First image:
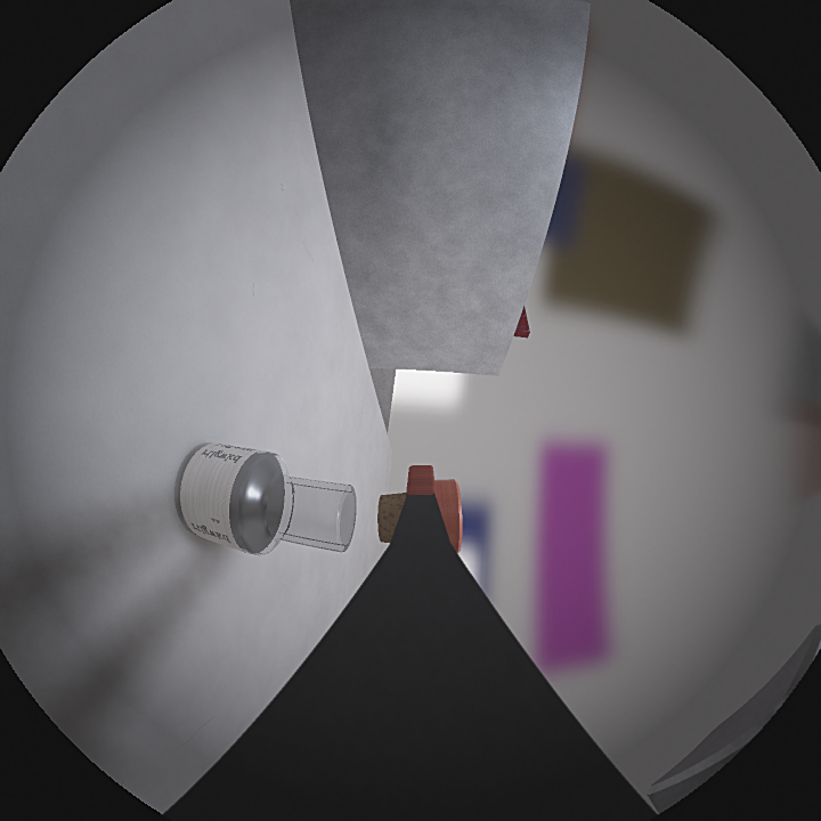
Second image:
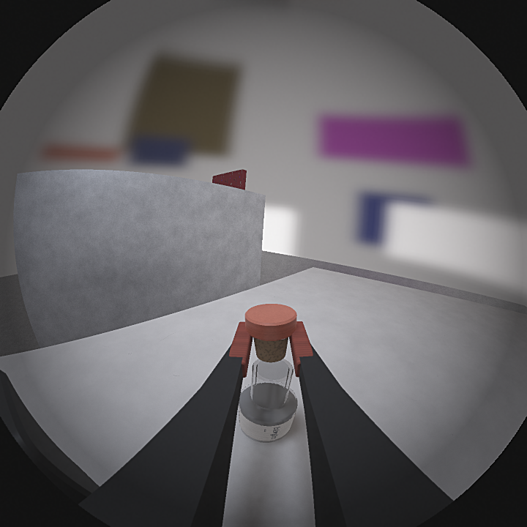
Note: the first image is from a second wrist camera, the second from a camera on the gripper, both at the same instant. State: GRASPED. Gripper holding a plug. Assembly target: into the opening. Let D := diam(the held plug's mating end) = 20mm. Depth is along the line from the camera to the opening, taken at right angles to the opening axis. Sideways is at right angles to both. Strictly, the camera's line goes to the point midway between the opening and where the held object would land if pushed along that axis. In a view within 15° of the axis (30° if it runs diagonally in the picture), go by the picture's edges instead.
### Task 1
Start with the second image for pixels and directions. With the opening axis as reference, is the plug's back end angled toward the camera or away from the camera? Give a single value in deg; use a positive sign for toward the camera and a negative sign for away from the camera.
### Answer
-3

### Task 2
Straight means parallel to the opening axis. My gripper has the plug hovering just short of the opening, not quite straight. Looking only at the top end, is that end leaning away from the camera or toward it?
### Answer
Away from the camera.

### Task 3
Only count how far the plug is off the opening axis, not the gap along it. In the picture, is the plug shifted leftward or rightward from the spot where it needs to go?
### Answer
It's shifted leftward.

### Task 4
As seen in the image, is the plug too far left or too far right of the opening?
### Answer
Too far left

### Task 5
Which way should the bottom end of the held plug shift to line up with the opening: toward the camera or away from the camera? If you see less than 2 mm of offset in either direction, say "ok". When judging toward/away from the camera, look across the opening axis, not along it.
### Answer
ok

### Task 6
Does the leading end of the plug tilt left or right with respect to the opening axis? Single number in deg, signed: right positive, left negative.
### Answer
5

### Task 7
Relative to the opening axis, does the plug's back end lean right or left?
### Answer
Left
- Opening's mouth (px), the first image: [348, 518]
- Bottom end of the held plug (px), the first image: [381, 518]
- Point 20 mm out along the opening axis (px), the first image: [401, 525]
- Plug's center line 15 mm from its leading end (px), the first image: [423, 518]
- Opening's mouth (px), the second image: [272, 368]
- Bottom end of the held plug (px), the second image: [271, 353]
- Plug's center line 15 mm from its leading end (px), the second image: [270, 332]
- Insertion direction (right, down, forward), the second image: [-0.07, 0.98, 0.20]
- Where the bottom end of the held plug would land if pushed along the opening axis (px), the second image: [269, 368]
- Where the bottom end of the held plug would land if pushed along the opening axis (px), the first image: [347, 514]

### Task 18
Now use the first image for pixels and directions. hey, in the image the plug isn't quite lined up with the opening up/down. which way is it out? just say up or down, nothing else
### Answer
up

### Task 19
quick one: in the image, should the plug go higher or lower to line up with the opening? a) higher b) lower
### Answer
b
